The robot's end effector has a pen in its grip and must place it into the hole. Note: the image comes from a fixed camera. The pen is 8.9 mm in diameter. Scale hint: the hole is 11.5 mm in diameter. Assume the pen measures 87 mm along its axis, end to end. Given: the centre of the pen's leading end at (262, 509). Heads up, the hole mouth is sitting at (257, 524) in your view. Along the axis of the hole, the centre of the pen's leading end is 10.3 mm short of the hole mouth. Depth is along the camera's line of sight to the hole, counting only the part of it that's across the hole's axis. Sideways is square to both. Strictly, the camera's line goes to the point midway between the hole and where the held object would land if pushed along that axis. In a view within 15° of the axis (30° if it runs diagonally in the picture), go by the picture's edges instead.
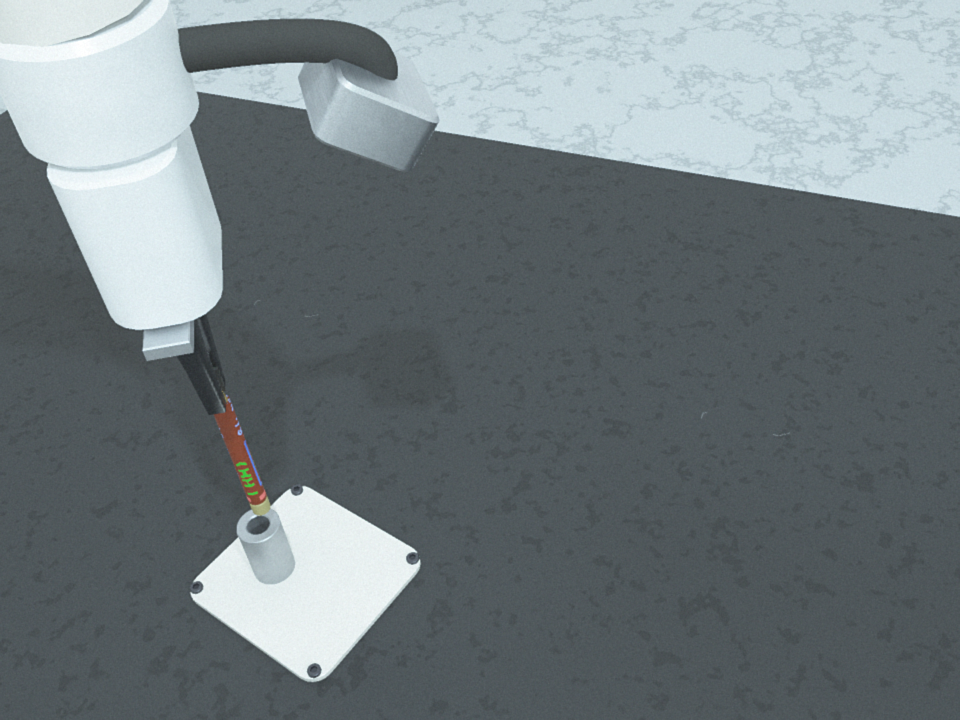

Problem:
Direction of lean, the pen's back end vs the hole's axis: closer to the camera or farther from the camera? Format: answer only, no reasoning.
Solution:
Farther
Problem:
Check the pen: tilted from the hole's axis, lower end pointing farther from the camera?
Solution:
No
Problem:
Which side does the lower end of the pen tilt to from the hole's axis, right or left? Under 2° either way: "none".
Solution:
none
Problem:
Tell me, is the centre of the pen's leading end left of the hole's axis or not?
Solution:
No
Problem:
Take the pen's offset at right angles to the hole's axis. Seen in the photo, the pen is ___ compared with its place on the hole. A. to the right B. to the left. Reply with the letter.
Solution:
A
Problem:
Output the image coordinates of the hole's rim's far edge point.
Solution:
(254, 516)
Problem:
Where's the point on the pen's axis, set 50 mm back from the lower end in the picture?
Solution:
(234, 438)
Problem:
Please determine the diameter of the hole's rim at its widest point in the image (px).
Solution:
24 px
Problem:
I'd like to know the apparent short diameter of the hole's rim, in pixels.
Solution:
18 px
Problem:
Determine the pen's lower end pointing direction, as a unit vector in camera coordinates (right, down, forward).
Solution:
[0.11, 0.75, 0.65]
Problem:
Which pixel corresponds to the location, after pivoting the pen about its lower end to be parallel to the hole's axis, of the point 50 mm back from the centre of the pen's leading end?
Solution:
(236, 442)
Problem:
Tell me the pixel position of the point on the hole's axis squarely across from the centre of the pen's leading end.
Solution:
(253, 511)
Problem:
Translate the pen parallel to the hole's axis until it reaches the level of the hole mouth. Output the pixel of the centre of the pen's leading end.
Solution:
(267, 522)
